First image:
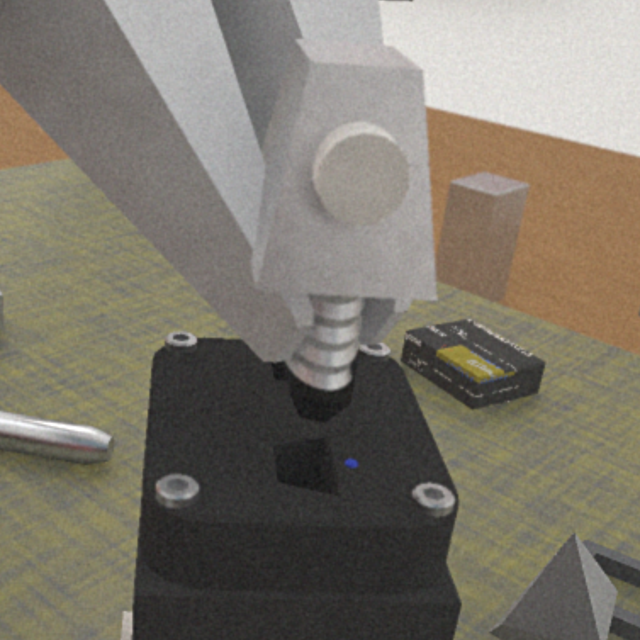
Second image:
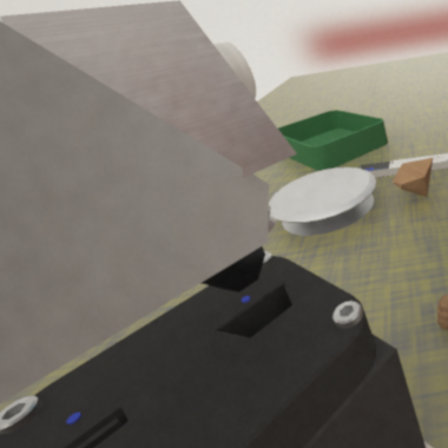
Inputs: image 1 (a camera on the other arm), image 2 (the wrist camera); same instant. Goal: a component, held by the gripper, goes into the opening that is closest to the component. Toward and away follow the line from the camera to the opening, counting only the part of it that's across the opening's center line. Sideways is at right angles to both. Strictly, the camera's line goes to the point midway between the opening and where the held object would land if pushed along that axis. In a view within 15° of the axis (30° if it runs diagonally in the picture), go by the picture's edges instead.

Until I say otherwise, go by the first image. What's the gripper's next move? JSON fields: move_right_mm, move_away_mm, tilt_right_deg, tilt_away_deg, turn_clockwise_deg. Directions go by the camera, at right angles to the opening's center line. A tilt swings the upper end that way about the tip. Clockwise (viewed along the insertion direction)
{"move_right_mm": 0.0, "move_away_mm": -0.1, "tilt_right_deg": 0, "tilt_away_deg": 0, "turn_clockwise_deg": 0}
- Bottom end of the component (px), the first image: (309, 410)
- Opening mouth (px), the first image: (303, 462)
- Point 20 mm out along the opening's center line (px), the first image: (317, 353)
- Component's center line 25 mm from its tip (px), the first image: (328, 262)
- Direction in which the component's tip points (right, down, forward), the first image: [-0.08, 0.88, 0.46]
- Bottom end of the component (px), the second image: (244, 283)
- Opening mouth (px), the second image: (261, 312)
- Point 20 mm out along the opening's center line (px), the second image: (225, 247)
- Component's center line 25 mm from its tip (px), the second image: (190, 187)
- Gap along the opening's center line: 10 mm
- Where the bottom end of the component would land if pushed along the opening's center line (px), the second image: (261, 312)
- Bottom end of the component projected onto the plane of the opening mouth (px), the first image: (303, 462)
